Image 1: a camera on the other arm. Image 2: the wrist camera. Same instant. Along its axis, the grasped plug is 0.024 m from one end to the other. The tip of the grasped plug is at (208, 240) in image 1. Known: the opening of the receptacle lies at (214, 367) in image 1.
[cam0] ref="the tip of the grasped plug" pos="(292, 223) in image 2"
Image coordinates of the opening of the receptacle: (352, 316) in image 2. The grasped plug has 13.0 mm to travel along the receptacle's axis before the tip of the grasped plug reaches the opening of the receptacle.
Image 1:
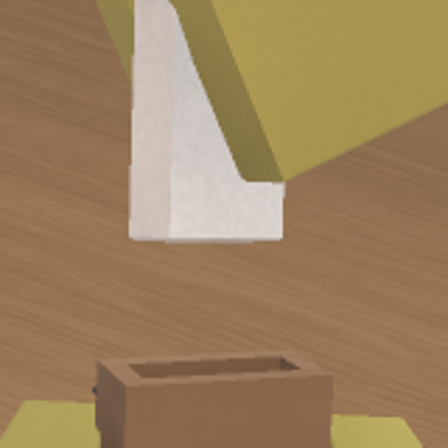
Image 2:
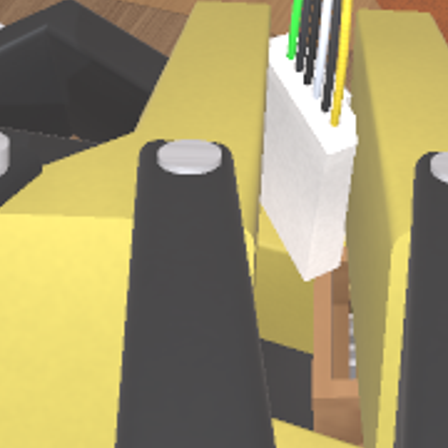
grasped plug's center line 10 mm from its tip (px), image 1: (211, 124)
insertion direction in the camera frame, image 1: [-0.05, 0.99, 0.11]
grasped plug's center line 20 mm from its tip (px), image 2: (308, 112)
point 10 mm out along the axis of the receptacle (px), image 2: (351, 267)
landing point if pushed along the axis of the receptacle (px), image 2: (296, 289)
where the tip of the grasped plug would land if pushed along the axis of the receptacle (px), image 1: (202, 389)
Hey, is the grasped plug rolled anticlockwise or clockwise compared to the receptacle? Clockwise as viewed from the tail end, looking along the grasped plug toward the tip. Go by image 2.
anticlockwise
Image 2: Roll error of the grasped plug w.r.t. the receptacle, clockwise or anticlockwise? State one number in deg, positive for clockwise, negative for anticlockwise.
-29
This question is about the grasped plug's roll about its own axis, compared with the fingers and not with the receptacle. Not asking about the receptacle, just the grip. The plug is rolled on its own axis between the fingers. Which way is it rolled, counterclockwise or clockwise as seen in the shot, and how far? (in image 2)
Counterclockwise, 29°
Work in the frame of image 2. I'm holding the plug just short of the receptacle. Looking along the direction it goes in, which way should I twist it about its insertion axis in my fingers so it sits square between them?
Clockwise
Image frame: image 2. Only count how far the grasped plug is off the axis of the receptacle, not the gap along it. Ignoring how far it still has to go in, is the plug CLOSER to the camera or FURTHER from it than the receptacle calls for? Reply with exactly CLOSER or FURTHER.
FURTHER
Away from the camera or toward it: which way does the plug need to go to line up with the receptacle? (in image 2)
toward
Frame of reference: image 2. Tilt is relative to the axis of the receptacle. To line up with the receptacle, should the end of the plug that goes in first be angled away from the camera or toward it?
toward
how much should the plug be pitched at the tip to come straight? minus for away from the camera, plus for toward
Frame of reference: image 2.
+2°
